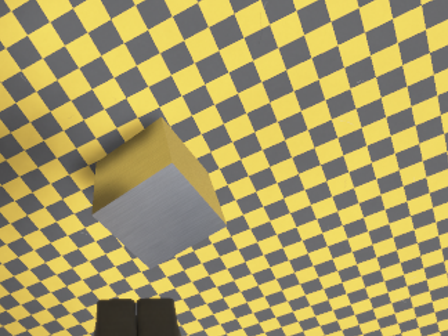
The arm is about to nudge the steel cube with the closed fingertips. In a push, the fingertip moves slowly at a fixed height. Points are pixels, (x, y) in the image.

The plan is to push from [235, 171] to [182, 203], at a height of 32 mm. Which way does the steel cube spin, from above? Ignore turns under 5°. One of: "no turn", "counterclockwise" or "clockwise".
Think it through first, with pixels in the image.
In the image, it goes mostly left.
The center of mass is at [156, 191]. Projected to the push's height, it's at [157, 199].
The push's line passes below the center of mass.
Pushing left, below the center of mass, turns it clockwise.
Answer: clockwise
